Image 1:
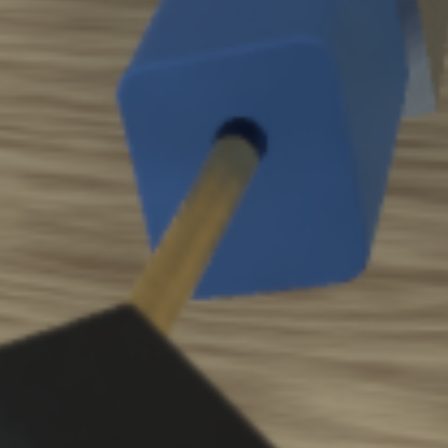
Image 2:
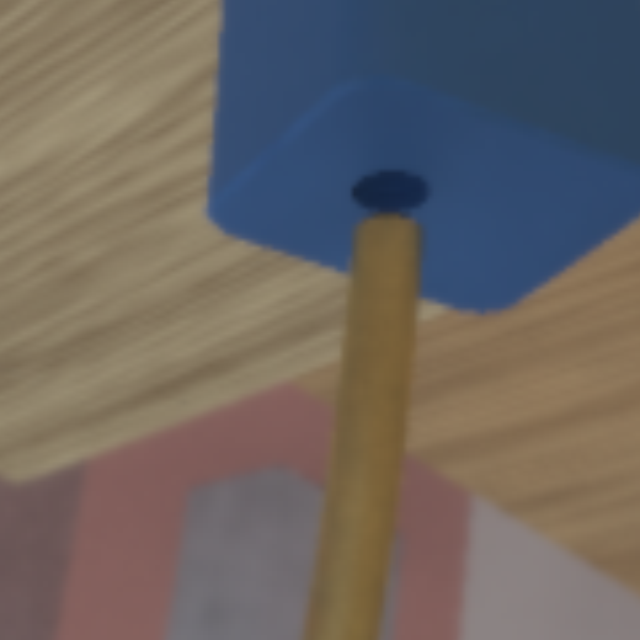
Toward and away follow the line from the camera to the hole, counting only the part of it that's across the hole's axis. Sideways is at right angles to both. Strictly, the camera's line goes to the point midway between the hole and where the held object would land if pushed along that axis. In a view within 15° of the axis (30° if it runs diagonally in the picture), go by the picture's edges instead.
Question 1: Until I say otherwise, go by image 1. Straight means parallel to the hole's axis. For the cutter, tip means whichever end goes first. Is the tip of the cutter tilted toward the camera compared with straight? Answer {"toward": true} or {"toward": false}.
{"toward": true}

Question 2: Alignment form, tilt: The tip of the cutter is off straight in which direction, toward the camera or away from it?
The tip is off straight by 3.5° toward the camera.

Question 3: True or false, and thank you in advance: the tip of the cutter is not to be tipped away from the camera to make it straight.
False

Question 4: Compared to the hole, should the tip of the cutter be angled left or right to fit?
Left.

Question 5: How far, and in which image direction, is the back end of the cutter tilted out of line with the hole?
4.1° to the left

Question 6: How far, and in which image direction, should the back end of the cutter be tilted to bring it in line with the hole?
4.1° to the right
